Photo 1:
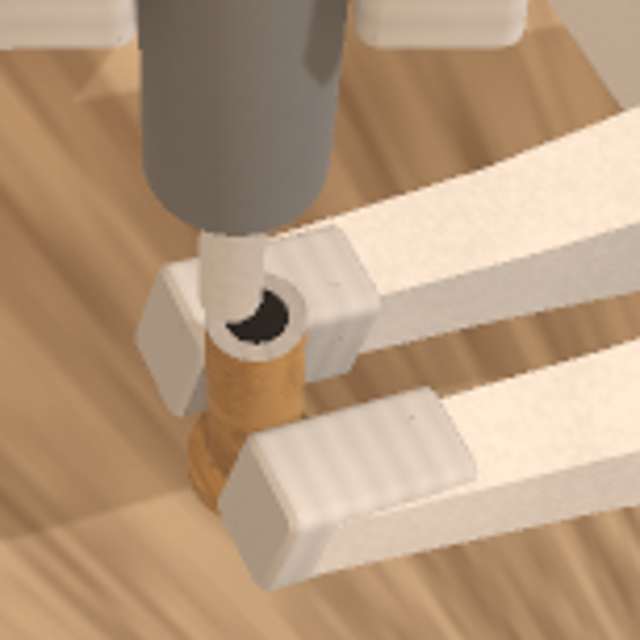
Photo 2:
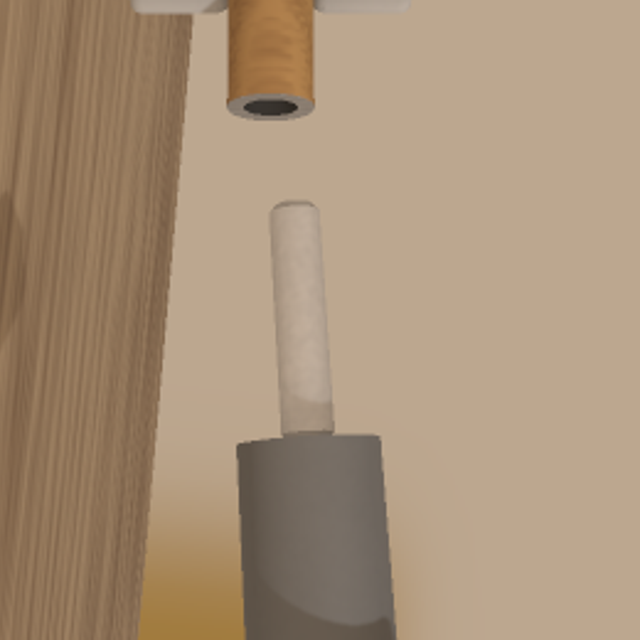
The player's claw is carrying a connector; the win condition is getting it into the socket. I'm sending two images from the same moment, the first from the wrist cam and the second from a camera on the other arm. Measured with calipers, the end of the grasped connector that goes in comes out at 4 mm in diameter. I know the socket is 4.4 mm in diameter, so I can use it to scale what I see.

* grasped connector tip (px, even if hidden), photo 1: (229, 298)
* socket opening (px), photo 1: (256, 316)
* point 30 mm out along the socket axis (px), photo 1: (260, 51)
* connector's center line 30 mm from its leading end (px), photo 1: (241, 37)
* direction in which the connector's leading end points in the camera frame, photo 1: [-0.02, 0.52, 0.85]
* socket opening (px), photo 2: (270, 107)
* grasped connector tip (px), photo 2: (293, 204)
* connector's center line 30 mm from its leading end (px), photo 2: (319, 616)
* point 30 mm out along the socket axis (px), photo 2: (270, 509)
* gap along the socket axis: 7.2 mm
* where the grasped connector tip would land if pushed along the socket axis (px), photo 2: (293, 117)
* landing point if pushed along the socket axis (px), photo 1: (230, 352)

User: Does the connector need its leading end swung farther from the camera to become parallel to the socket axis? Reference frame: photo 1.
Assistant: no

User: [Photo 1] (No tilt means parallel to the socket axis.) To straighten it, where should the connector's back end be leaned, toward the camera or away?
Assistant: It should be leaned away from the camera.

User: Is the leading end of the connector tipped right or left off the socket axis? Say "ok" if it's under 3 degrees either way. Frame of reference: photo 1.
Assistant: ok

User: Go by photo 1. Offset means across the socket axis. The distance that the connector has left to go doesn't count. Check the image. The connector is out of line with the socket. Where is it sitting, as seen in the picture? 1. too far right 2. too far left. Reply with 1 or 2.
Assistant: 2

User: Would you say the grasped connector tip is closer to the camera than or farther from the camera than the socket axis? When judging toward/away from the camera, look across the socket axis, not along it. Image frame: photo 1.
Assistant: closer

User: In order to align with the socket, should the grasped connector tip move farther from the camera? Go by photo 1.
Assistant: yes
